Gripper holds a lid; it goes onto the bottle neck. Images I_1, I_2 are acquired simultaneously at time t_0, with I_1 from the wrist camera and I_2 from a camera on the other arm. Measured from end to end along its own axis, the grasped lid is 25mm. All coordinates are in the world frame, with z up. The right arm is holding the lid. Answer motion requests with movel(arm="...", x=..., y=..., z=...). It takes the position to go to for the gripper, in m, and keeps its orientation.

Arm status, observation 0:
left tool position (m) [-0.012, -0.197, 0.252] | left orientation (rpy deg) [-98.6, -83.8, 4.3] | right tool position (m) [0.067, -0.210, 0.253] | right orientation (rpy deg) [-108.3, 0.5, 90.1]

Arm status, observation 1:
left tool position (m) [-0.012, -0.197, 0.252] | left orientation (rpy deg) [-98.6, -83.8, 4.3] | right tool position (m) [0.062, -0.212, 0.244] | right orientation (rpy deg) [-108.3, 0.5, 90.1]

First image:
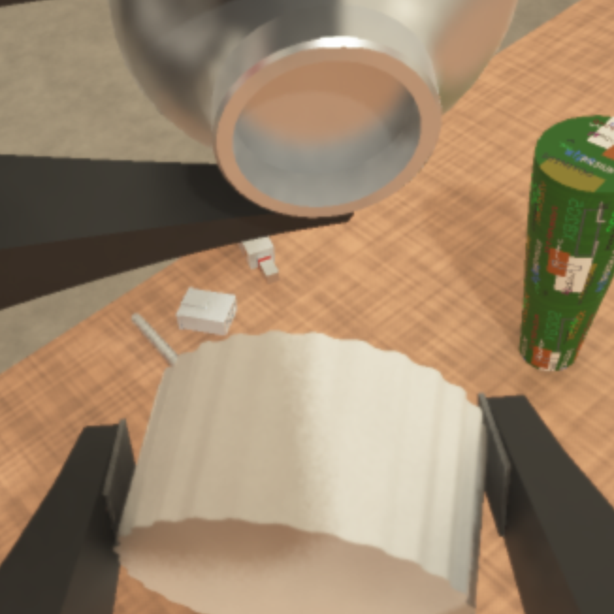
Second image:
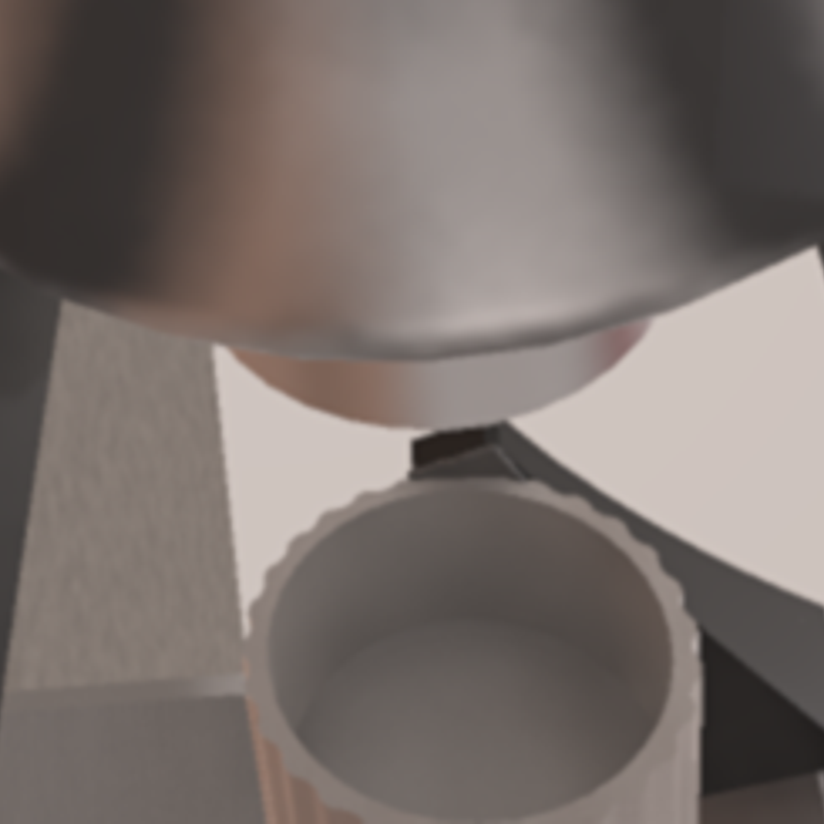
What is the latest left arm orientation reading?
[-98.6, -83.8, 4.3]
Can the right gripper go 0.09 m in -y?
movel(arm="right", x=0.062, y=-0.302, z=0.244)
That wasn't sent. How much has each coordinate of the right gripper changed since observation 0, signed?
[-0.005, -0.002, -0.009]
